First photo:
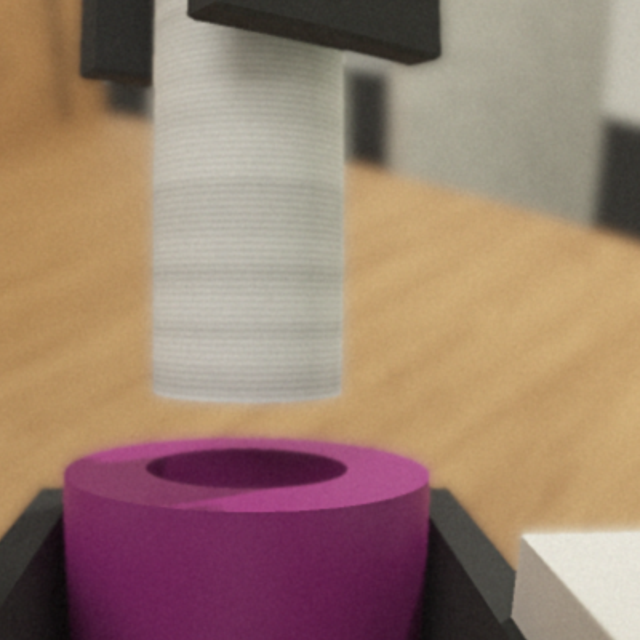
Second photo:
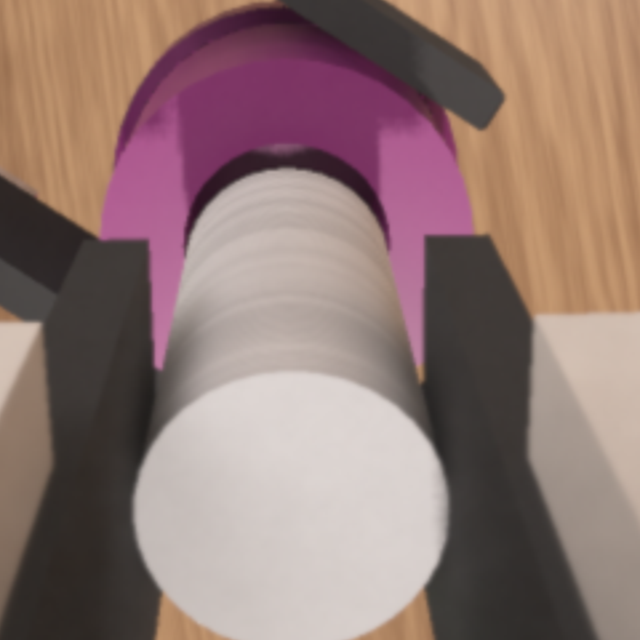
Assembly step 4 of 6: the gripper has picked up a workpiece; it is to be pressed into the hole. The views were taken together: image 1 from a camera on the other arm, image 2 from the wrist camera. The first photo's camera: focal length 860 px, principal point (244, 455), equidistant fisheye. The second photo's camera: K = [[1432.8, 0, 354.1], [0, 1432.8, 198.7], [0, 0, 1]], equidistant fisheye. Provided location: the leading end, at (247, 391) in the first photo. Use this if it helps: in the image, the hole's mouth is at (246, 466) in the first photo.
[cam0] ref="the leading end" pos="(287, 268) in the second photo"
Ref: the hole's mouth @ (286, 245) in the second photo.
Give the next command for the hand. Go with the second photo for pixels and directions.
It's lined up and straight, so push it straight in.
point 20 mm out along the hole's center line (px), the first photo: (248, 221)
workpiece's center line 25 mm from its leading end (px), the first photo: (249, 87)
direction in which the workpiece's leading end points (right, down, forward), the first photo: [-0.01, 0.98, 0.19]
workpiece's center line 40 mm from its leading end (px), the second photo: (291, 504)
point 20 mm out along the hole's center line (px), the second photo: (288, 328)
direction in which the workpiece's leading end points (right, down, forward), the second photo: [-0.05, -0.25, 0.97]
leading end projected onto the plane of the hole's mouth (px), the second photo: (286, 245)
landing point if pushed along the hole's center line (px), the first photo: (246, 466)
